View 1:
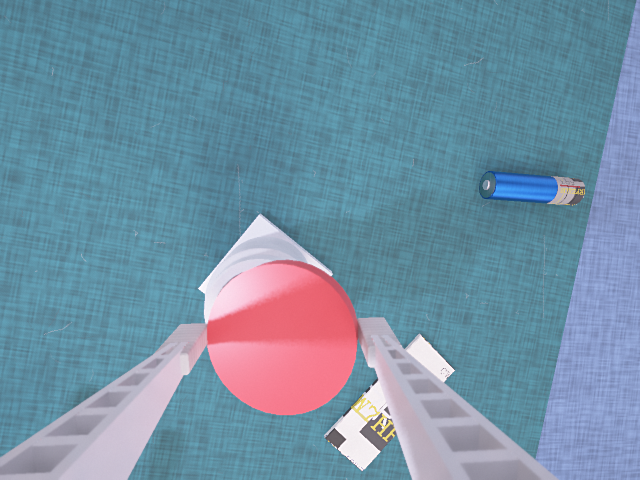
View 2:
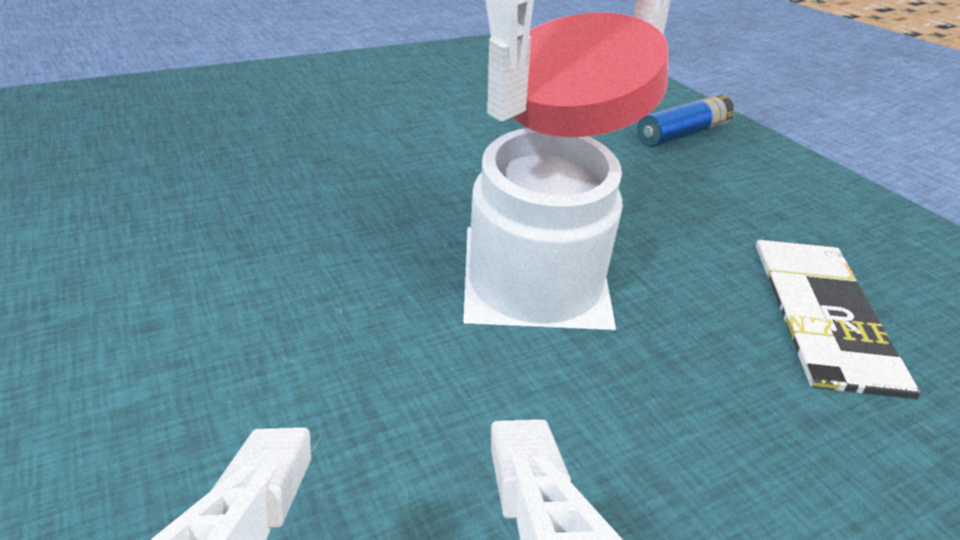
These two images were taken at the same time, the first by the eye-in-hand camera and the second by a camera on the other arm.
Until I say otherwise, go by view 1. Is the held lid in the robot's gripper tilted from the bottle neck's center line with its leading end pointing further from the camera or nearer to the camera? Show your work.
Leading end at x=287, y=329
10 mm back along its center line: x=280, y=338
If it were straight, that would be at x=287, y=340
The difference has a component of 1.1 px nearer to the camera
At about 2.62 px/mm, that's 1.1 / 2.62 = 0.4 mm
Its tail end leans asin(0.4 / 10) = 2° that way, so its leading end points further from the camera
Answer: further

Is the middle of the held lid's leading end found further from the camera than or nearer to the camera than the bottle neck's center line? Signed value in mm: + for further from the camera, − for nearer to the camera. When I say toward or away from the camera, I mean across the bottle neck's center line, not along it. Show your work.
View 1: leading end at x=287, y=329, bottle neck at x=259, y=312
View 2: leading end at x=584, y=87, bottle neck at x=552, y=161
Let g be the gap along the axis, d the offset away from view 1's camera, and s the offset to the right in view 1
s ≈ 12.6 mm
In view 1 it looks 4.2 mm out along the axis: 0.35 g + 0.93 d - 0.1 s = 4.2
In view 2 it looks 26.4 mm out along the axis: 0.84 g - 0.41 d + 0.35 s = 26.4
Solving: g = 24.5 mm, d = -3.4 mm
Answer: -3.4

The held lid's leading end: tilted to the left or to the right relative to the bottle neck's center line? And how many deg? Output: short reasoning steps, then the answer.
Leading end at x=287, y=329
10 mm back along its center line: x=280, y=338
If it were straight, that would be at x=287, y=340
The difference has a component of 6.8 px to the left
At about 2.75 px/mm, that's 6.8 / 2.75 = 2.5 mm
Its tail end leans asin(2.5 / 10) = 14° that way, so its leading end points to the right
Answer: 14° right
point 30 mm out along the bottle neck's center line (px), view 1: x=253, y=340
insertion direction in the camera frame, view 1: [-0.09, -0.14, 0.99]
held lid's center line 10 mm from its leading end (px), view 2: x=582, y=62
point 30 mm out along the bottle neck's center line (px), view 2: x=562, y=84
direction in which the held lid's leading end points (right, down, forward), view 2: [0.19, 0.66, 0.72]
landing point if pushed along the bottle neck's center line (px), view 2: x=574, y=148
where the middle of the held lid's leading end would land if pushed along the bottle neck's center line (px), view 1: x=287, y=308
